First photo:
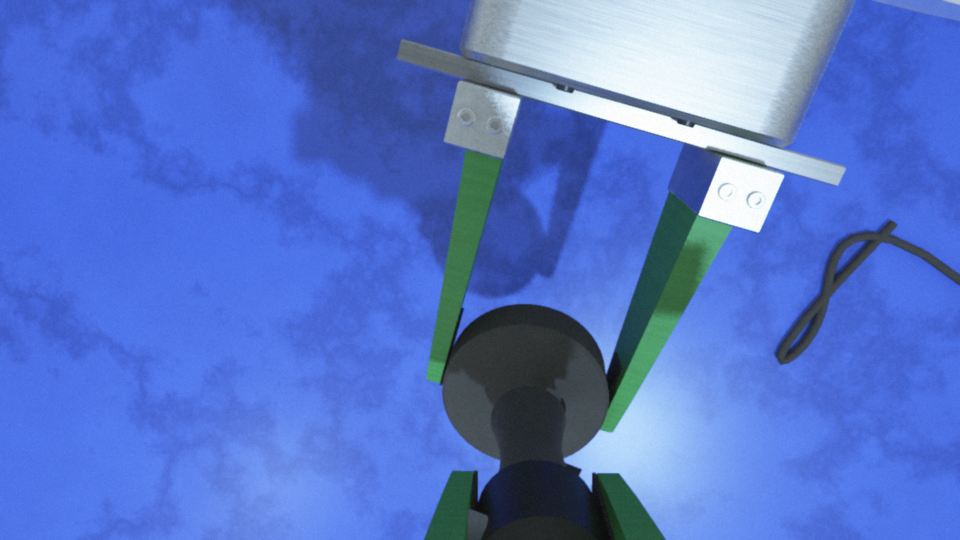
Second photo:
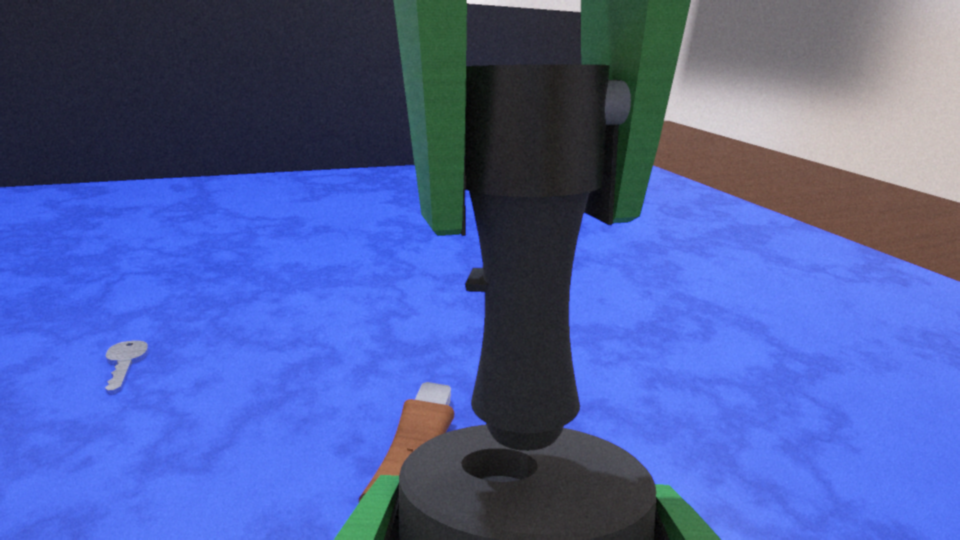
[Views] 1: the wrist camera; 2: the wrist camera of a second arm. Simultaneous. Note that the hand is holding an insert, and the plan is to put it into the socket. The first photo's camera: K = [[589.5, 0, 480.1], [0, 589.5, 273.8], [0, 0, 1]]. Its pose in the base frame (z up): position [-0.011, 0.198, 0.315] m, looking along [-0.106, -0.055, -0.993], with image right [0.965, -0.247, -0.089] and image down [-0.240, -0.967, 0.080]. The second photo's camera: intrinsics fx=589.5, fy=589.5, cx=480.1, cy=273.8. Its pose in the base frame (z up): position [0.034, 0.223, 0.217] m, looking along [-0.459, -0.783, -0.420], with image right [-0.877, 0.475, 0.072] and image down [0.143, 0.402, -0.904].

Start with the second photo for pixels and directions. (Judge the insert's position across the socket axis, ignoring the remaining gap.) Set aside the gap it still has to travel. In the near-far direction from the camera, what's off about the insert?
It's too near the camera.

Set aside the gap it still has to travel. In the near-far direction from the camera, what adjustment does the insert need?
Move it farther from the camera.

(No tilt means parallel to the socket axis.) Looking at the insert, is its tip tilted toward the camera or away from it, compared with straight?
away

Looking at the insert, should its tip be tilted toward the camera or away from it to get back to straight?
toward

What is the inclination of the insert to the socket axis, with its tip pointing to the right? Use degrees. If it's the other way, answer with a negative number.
+0.9
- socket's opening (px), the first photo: (539, 408)
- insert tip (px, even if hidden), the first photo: (527, 411)
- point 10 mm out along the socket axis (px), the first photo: (539, 427)
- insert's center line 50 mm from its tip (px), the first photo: (535, 507)
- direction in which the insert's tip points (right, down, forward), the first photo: [0.04, -0.21, 0.98]
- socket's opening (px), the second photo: (499, 463)
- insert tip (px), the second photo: (524, 430)
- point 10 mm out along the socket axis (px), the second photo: (500, 420)
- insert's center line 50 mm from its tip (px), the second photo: (528, 195)
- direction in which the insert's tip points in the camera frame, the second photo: [0.01, 0.95, 0.31]
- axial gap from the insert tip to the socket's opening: 0.94 cm
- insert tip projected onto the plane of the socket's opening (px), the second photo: (523, 472)
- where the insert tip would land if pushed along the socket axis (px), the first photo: (528, 394)
